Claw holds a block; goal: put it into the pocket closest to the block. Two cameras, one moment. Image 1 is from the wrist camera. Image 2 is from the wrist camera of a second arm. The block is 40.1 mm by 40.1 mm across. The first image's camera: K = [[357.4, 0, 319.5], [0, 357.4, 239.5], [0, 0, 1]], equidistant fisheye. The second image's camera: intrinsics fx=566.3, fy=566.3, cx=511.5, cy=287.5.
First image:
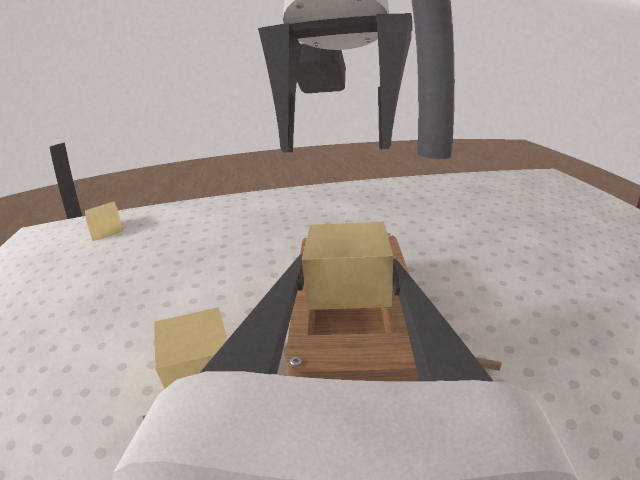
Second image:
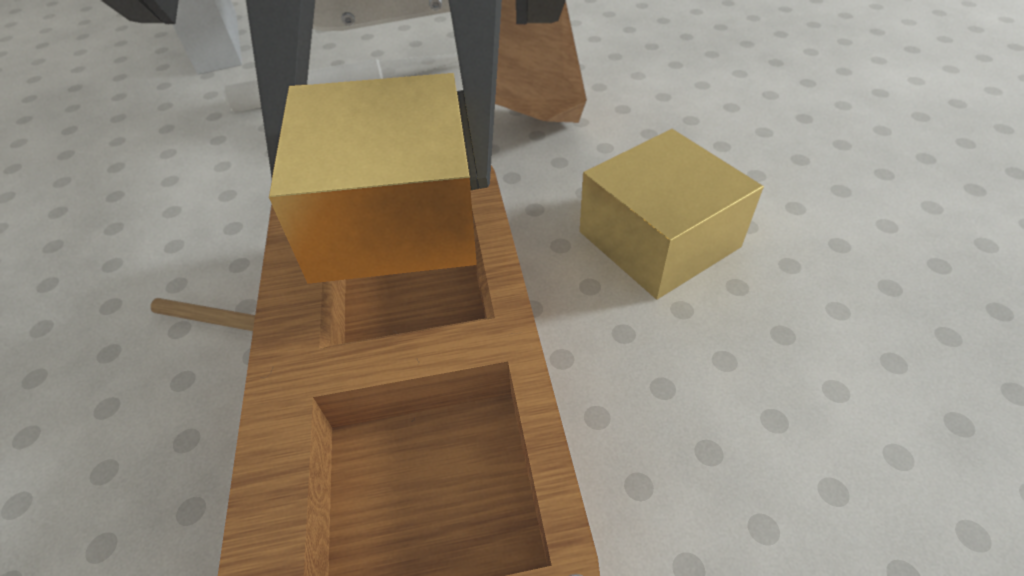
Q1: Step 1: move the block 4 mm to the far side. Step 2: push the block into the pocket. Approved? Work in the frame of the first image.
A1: No. Swing the block's tail end 2.3° right and 2.0° to the near side, pivoting on its leading end. Roll it 2.3° counterclockwise, as seen from its tail end. Then make that move, and push it straight in.
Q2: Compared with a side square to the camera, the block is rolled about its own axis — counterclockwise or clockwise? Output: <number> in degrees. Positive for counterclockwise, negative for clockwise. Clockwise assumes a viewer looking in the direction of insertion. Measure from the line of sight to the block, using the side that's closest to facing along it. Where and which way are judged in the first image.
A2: -1.0
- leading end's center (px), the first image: (349, 286)
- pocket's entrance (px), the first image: (350, 307)
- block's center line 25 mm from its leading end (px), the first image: (347, 243)
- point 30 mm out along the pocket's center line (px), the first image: (350, 260)
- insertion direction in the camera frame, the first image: [0.04, 0.89, 0.45]
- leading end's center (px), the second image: (392, 216)
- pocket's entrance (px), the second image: (403, 269)
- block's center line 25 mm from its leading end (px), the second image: (373, 137)
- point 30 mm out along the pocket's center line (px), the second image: (378, 185)
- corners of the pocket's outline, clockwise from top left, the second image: (331, 232), (465, 210), (486, 313), (327, 341)
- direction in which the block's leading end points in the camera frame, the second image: [0.01, 0.63, 0.78]
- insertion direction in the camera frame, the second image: [0.05, 0.65, 0.76]
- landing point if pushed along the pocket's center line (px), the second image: (404, 260)
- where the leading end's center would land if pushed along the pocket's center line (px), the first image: (349, 311)
